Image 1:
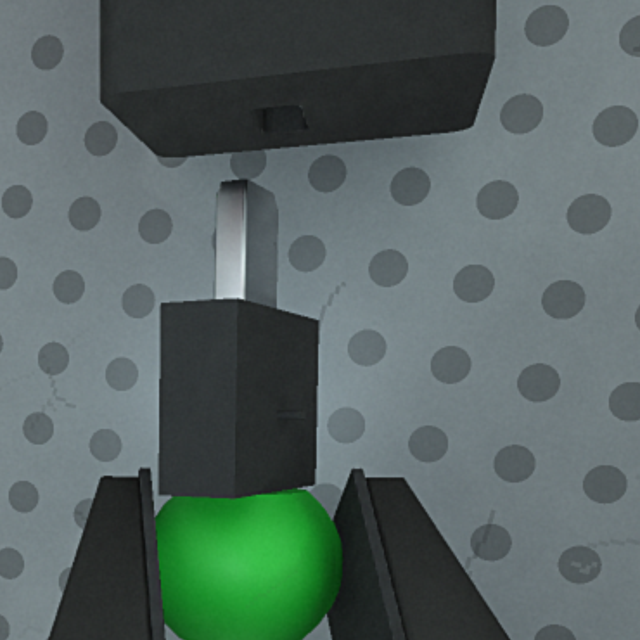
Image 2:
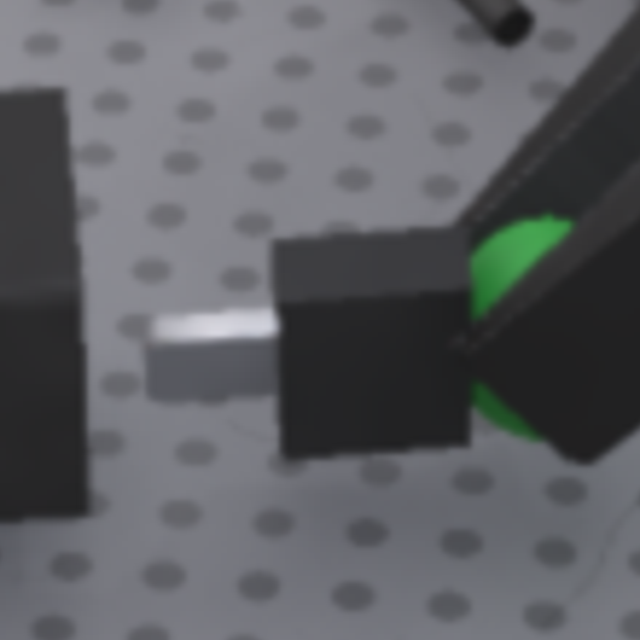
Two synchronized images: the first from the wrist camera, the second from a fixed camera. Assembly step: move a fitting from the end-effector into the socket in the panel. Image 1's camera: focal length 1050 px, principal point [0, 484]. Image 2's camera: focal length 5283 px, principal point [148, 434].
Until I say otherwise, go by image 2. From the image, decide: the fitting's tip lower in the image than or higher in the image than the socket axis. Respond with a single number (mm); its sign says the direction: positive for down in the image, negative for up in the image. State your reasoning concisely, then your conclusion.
Leading end at [144, 362], socket at [79, 328]
Gap along the axis ≈ 6.2 mm
Pushed straight in, it lands at [81, 365]
Its miss has a component of 37.8 px down in the image
Scale that way ≈ 10.08 px/mm
Offset = 37.8 / 10.08 = 3.7 mm
Answer: +3.7

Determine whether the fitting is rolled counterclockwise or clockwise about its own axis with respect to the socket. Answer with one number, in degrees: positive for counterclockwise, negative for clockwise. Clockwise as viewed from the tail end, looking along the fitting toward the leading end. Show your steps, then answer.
Across its leading end, its midline runs from [143, 351] to [144, 374]
Matched to the socket, that would run from [143, 353] to [144, 371]
So it's rolled about 13° counterclockwise
Answer: +13

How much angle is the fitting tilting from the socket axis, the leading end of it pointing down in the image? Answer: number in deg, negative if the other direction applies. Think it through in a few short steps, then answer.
Leading end at [144, 362]
30 mm back along its center line: [445, 339]
If it were straight, that would be at [445, 346]
The difference has a component of 7.4 px up in the image
At about 10.07 px/mm, that's 7.4 / 10.07 = 0.7 mm
Its tail end leans asin(0.7 / 30) = 1° that way, so its leading end points down in the image
Answer: +1

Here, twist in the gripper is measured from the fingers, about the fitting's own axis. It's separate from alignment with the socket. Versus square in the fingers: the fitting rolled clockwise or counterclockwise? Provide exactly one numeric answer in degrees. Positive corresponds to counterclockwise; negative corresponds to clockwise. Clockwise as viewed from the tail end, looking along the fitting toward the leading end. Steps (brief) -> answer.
Across its leading end, its midline runs from [143, 351] to [144, 374]
Square in the fingers, that would run from [143, 357] to [144, 367]
So it's rolled about 32° counterclockwise
Answer: +32

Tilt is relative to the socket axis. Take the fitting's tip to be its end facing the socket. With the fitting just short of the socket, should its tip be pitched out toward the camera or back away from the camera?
Out toward the camera

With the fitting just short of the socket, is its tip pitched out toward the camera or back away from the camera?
Back away from the camera

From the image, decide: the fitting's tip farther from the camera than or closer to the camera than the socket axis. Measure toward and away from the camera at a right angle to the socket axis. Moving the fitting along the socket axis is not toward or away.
closer

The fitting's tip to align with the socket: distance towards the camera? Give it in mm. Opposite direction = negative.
-1.5
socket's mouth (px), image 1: [280, 120]
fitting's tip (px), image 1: [248, 187]
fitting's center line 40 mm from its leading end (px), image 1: [241, 560]
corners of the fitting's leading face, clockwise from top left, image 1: [220, 181], [246, 178], [274, 193], [249, 196]
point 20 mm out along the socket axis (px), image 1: [279, 316]
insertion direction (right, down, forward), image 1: [-0.02, -1.00, -0.09]
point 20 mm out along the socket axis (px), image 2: [280, 317]
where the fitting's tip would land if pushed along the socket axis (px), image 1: [248, 128]

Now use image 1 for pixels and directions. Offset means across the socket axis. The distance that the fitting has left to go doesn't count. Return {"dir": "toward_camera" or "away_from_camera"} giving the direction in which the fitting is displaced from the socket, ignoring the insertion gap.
{"dir": "away_from_camera"}

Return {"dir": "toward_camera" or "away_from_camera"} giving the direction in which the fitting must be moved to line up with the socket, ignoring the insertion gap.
{"dir": "toward_camera"}
